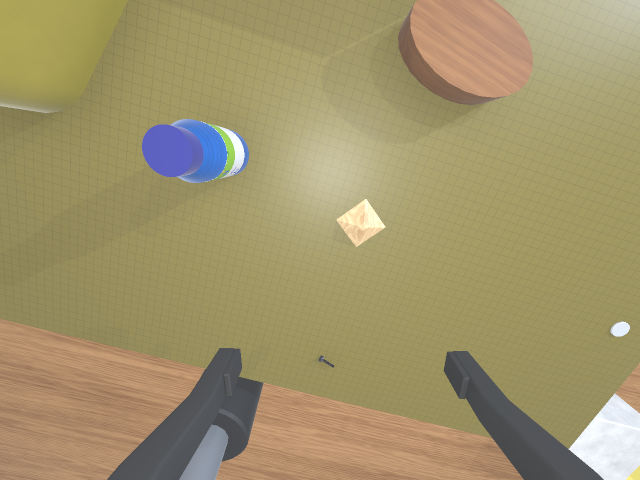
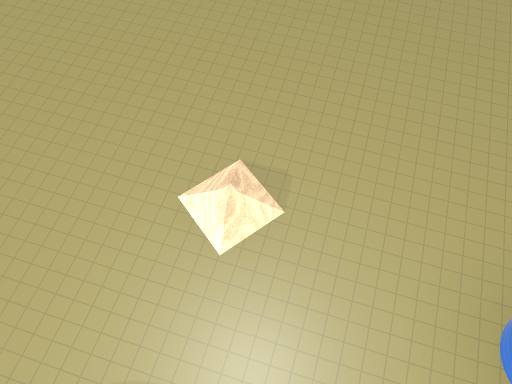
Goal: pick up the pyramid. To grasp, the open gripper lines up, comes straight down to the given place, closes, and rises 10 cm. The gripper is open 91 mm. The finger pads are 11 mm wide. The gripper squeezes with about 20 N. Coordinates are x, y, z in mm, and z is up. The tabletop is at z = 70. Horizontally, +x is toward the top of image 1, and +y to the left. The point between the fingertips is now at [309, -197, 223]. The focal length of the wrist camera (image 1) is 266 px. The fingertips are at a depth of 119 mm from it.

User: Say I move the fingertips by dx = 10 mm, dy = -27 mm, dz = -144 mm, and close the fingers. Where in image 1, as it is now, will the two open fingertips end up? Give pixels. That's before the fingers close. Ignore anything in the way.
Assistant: [313, 239] and [408, 240]

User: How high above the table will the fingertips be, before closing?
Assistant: 9 mm

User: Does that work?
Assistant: No

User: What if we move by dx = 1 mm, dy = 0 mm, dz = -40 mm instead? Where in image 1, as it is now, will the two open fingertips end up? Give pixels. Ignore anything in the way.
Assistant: [261, 307] and [415, 309]

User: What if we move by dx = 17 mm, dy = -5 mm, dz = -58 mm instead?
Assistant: [272, 270] and [416, 271]

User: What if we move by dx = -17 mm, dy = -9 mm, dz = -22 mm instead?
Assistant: [272, 354] and [439, 356]

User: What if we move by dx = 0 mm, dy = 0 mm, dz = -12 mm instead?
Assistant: [248, 340] and [434, 342]
